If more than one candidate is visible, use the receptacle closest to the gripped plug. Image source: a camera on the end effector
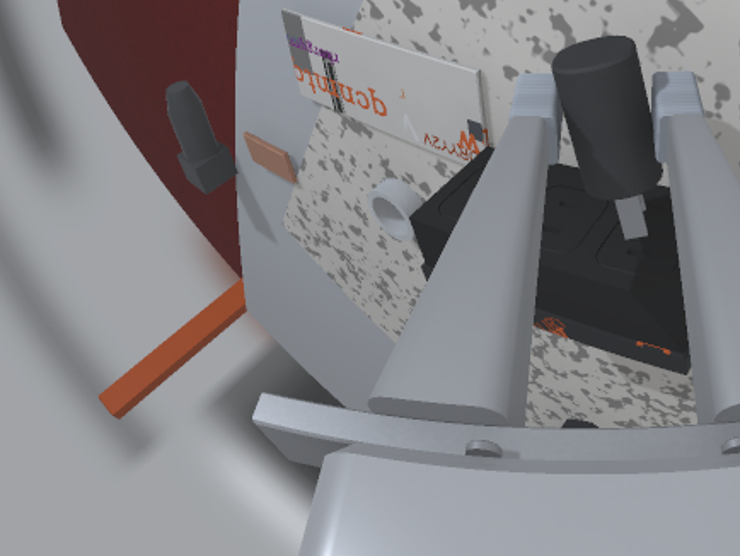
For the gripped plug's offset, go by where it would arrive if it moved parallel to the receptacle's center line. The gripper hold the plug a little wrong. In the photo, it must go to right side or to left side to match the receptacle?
Right side
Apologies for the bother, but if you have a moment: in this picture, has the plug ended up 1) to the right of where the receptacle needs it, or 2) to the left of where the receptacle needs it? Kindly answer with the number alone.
2
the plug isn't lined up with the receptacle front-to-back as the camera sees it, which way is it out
forward, toward the camera
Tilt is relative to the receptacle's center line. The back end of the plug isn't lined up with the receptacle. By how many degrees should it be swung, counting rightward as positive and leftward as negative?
+7°
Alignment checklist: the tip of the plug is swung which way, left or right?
right
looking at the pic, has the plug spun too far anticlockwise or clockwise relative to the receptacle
anticlockwise
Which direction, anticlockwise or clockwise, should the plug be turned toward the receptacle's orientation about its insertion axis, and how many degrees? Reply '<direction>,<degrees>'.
clockwise,27
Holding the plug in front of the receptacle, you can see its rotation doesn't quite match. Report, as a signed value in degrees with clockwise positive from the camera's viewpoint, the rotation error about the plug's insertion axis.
-27 degrees
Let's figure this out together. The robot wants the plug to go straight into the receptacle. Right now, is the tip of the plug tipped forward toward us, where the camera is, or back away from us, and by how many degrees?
Forward toward us, 7 degrees.
